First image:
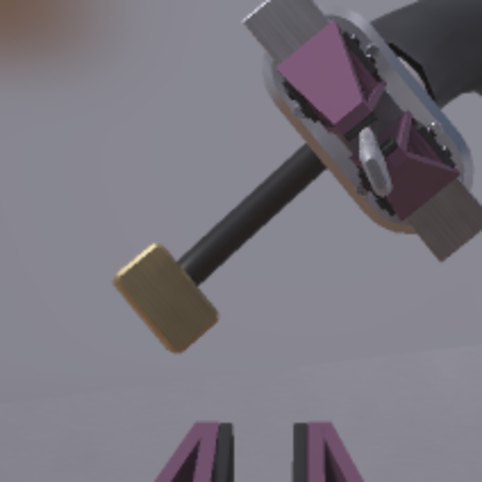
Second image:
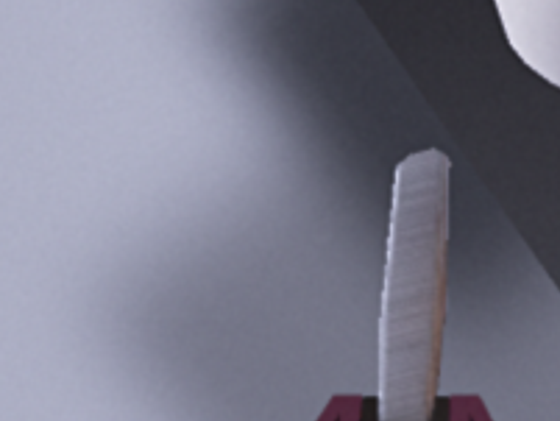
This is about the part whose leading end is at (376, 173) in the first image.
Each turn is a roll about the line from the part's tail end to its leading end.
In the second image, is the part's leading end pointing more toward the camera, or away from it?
Away

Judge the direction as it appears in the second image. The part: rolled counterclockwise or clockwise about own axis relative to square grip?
Counterclockwise
